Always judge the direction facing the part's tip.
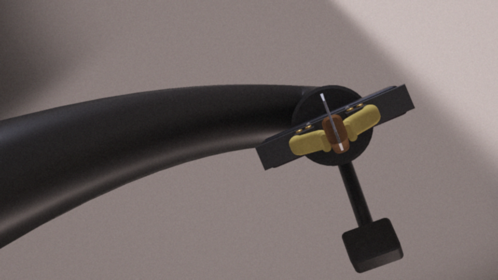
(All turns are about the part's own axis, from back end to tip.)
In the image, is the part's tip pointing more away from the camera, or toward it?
Toward

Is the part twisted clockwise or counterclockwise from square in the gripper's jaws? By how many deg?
3° clockwise

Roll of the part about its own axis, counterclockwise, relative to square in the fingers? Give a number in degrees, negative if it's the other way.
-3
